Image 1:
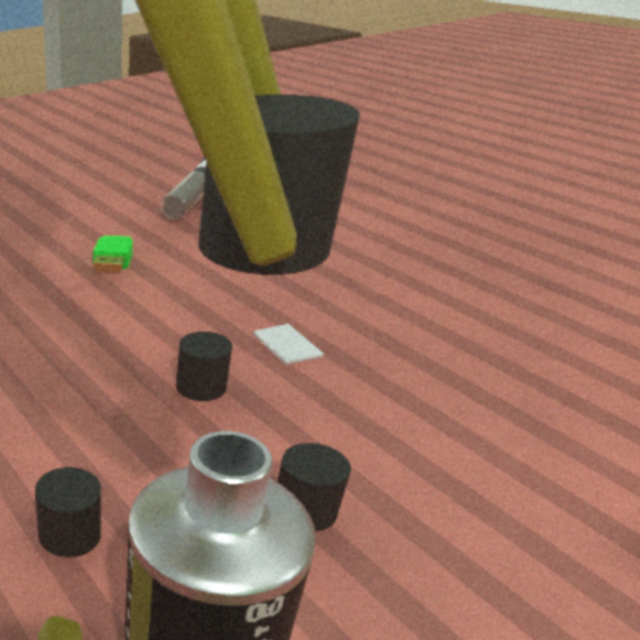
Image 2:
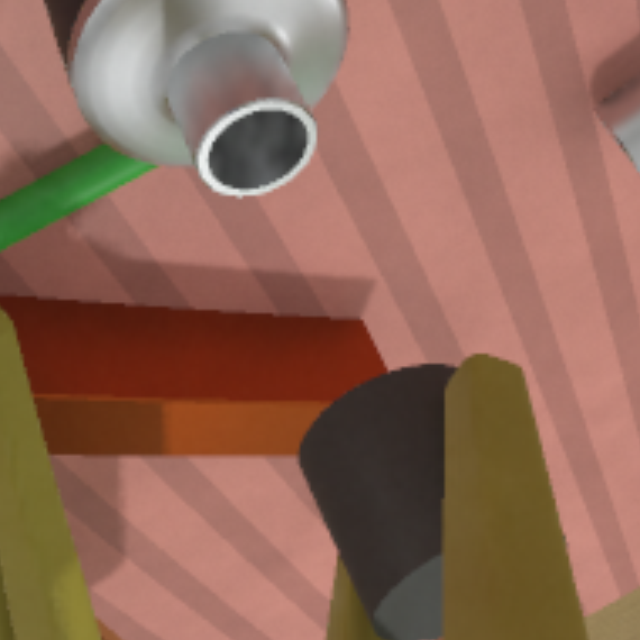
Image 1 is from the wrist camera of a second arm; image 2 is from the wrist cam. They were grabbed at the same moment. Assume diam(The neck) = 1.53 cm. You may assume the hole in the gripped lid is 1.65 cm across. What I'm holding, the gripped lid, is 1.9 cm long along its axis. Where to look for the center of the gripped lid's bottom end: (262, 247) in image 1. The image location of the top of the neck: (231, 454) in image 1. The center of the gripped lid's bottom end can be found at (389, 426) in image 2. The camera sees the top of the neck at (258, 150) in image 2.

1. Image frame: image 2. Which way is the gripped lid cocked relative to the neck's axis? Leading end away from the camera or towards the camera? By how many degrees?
0 degrees
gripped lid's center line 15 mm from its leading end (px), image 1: (278, 144)
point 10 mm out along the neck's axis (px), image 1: (237, 412)
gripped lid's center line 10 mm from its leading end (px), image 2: (430, 507)
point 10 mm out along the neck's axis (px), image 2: (285, 207)
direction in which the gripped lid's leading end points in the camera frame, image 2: [-0.40, -0.63, 0.66]
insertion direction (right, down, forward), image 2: [-0.40, -0.63, 0.66]
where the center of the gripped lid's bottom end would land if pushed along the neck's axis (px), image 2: (256, 153)
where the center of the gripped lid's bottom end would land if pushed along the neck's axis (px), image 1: (230, 456)
